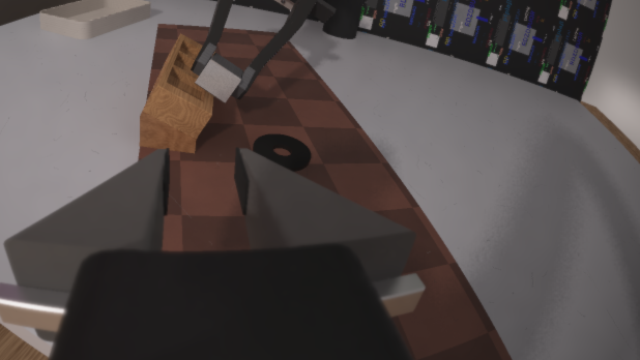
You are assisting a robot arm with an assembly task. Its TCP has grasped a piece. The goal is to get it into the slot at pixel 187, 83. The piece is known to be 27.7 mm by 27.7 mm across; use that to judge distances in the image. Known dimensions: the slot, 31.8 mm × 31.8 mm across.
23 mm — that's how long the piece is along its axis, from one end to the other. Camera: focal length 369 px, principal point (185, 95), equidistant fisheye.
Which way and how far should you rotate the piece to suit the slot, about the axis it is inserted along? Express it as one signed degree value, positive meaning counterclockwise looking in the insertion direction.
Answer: +9°

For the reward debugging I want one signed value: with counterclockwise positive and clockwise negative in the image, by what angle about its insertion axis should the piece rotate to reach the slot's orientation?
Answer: 9°

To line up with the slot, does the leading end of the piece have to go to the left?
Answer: yes

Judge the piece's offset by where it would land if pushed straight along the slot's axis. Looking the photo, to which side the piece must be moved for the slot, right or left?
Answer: Left

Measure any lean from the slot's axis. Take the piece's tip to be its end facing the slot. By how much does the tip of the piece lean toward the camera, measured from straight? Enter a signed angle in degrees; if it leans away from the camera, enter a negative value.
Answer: 4°

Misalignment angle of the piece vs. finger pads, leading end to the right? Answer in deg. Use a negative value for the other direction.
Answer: -3

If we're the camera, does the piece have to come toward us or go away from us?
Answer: toward us

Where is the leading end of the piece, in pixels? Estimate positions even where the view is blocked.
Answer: (212, 88)

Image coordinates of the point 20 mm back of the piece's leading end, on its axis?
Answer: (225, 68)

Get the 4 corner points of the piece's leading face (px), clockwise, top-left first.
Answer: (201, 75), (227, 92), (223, 102), (195, 83)

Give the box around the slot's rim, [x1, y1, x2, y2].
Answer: [166, 66, 206, 102]

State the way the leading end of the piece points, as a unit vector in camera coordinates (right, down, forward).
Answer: [-0.51, 0.78, 0.37]

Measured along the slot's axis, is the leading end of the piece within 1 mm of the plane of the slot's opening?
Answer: no

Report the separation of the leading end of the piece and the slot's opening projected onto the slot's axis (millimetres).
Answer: 4 mm

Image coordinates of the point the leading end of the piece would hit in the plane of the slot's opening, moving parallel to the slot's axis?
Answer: (209, 92)
